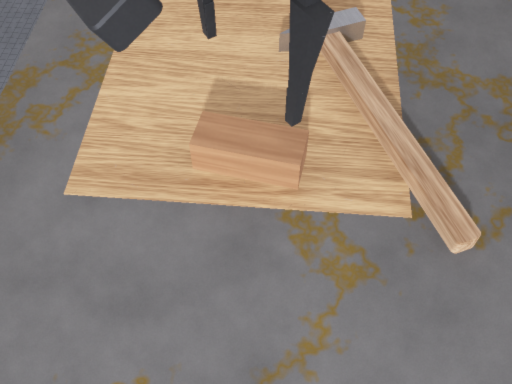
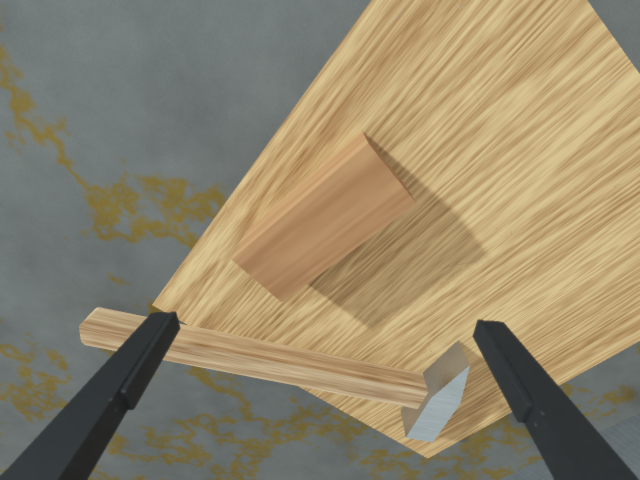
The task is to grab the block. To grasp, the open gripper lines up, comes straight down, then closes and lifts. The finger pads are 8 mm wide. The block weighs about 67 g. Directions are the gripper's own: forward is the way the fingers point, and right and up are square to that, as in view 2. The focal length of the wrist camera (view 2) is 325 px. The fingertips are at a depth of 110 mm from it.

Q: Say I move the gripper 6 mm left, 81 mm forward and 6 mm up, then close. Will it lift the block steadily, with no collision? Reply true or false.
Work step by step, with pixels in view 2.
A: Open fingertips: [227, 210] and [408, 214]
Their height above the table: 14 mm
Way in: clear.
The fingers overlap it by 19 mm from their tips.
Width at the pads: 59 mm
Once gripped, the pads press on it about 25° from head-on.
Weight: about 67 g
Center of mass: [320, 219], 4 mm horizontally from the middle of where it's gripped
The pads can hold that.
Answer: true
